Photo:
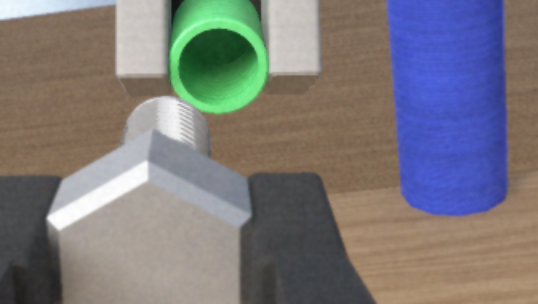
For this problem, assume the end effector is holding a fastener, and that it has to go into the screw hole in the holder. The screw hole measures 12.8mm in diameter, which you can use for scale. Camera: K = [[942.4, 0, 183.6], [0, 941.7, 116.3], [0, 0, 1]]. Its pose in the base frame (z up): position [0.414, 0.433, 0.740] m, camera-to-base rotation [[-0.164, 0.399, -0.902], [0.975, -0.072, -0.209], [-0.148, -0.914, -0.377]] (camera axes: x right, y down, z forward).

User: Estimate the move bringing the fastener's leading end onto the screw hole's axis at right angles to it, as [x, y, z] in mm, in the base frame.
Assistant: [-1.2, 7.5, 1.0]

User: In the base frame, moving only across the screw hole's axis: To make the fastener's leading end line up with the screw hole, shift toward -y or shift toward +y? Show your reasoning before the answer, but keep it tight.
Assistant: Move to the right ≈ 7.3 mm, along [-0.15, 0.98, -0.16]
Move further from the camera ≈ -2.2 mm, along [0.06, -0.15, -0.99]
y: 7.3 × 0.98 + -2.2 × -0.15 = 7.5 mm
=> +y

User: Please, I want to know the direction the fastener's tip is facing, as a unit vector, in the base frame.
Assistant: [-0.98, -0.16, -0.10]

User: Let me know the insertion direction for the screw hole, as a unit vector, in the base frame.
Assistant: [-0.99, -0.15, -0.04]

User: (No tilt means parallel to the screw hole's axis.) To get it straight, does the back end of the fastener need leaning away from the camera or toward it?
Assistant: Away from the camera

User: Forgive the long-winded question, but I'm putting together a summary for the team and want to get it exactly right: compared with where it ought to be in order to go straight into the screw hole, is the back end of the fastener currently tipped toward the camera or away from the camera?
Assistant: Toward

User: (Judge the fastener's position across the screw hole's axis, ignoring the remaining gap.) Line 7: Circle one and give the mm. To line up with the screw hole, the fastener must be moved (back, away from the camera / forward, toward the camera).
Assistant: Forward, toward the camera, 2.2 mm
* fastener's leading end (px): (166, 136)
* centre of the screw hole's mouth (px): (218, 67)
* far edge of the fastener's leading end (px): (166, 177)
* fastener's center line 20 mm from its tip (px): (160, 190)
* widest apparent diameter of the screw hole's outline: 81 px
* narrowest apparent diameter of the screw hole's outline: 77 px
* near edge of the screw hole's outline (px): (219, 28)
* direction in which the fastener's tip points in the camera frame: [0.02, -0.29, 0.96]
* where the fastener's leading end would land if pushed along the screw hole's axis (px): (172, 79)
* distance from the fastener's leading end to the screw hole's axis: 7.6 mm
